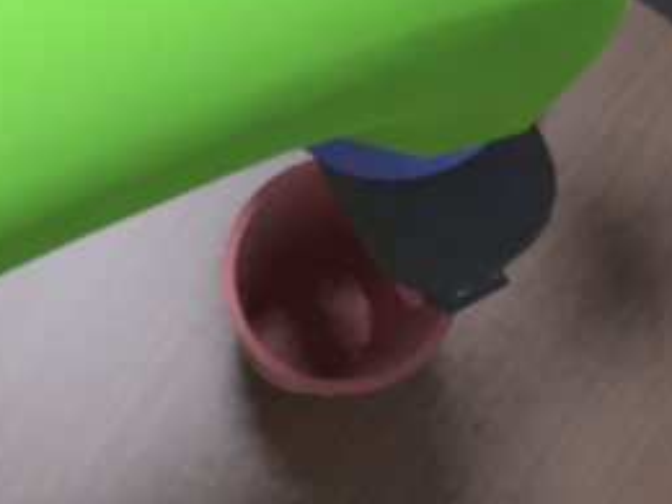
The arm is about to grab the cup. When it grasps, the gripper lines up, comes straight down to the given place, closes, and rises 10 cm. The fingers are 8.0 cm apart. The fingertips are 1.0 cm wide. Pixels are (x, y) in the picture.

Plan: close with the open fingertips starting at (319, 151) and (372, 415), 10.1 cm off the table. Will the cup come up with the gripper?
Yes.
